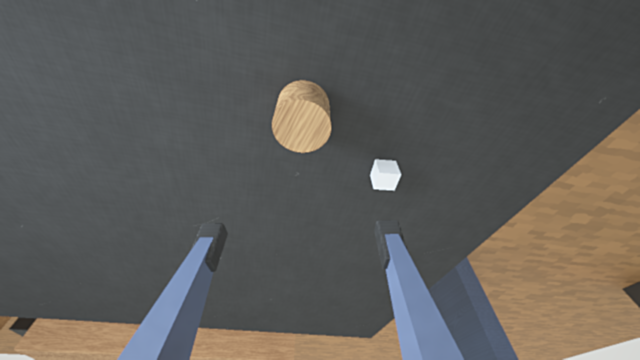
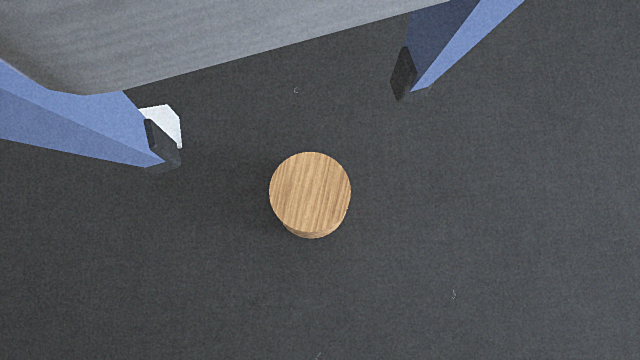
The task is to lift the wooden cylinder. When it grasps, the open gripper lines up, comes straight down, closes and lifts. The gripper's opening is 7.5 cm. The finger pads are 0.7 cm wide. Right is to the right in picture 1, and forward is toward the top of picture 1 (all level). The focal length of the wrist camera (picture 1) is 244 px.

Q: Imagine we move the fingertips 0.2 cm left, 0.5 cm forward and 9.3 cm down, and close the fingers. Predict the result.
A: It's held firmly, and lifts cleanly.

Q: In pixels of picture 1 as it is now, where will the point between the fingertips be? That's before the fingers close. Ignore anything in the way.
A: (303, 125)

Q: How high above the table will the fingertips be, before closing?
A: 2.9 cm

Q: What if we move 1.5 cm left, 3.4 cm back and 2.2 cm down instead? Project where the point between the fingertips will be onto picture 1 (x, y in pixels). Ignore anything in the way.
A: (282, 231)

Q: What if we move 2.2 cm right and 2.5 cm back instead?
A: (341, 253)
